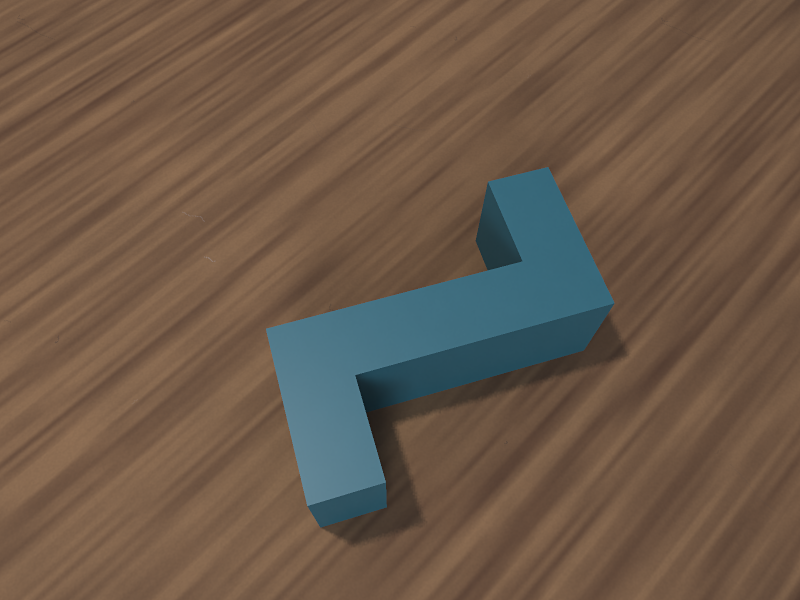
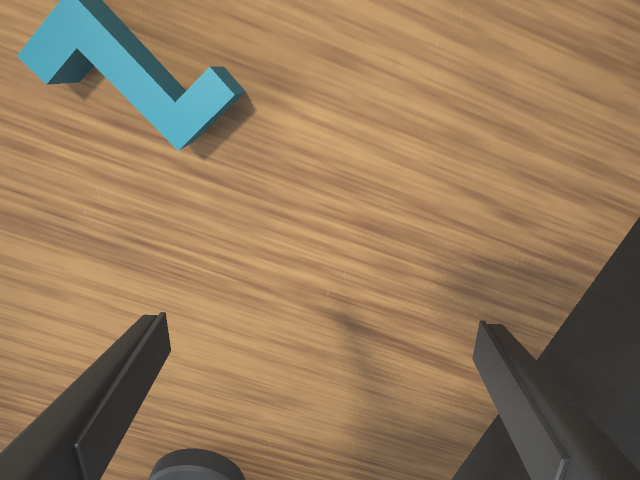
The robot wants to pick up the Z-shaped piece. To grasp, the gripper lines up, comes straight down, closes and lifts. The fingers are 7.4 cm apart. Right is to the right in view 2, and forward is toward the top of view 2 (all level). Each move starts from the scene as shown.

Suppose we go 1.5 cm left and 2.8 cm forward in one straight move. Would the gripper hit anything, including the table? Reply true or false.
false

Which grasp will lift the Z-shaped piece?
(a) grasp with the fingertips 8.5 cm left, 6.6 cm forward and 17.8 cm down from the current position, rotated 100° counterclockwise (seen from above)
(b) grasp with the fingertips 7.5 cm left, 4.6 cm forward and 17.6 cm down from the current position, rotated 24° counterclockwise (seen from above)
(b)

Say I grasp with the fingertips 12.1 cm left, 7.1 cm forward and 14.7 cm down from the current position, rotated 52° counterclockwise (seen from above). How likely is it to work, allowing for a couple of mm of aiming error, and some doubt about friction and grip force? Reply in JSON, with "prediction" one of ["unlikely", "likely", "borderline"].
{"prediction": "unlikely"}

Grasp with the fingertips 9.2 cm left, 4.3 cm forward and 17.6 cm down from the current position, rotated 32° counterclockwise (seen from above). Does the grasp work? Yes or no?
Yes

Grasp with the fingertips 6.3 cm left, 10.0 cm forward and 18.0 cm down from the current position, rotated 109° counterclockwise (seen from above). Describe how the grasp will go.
The fingers miss it, and close on air.

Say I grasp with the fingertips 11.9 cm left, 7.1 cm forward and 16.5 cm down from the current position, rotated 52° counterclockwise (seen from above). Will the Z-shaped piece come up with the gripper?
Yes.

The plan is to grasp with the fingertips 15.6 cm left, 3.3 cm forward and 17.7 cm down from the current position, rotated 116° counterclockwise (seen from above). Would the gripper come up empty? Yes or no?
Yes

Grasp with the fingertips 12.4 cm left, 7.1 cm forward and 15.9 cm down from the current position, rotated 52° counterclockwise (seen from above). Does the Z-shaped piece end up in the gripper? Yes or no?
Yes

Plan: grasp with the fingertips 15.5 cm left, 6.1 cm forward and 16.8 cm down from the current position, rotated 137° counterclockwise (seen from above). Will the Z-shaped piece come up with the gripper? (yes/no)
yes

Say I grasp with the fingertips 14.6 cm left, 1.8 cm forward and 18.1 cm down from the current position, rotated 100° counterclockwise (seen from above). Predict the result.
A finger hits the Z-shaped piece on the way in.

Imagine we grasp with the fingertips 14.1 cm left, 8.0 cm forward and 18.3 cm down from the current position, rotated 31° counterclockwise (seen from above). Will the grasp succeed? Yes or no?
Yes
